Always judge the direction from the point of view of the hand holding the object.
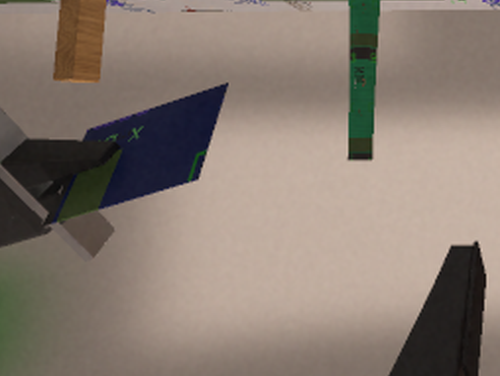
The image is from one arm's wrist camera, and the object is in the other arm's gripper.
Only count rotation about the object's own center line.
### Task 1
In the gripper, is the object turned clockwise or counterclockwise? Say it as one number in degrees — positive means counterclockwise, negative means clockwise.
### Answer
-18
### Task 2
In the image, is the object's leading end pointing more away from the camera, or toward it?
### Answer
toward
